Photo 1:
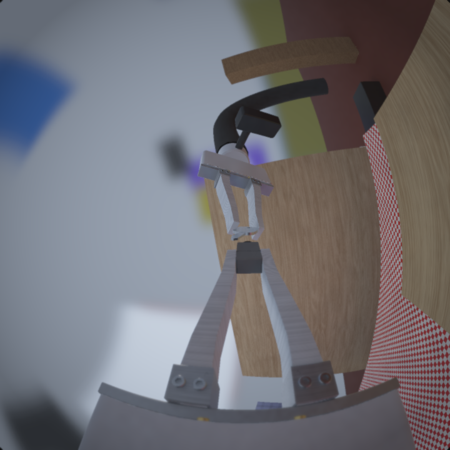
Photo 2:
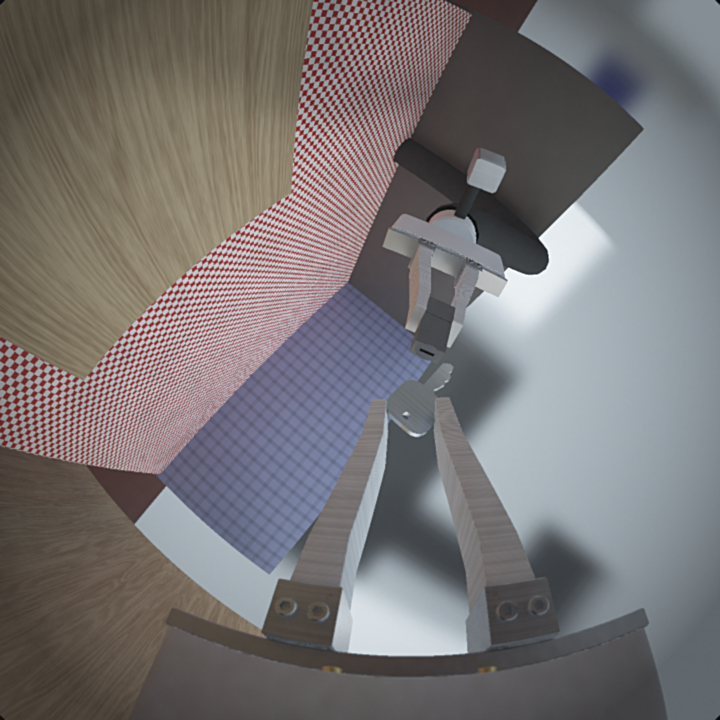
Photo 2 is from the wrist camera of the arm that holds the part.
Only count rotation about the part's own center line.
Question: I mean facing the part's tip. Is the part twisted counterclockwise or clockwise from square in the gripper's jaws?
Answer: counterclockwise

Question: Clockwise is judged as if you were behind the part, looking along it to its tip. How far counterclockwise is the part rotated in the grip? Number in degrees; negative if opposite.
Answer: -21.4
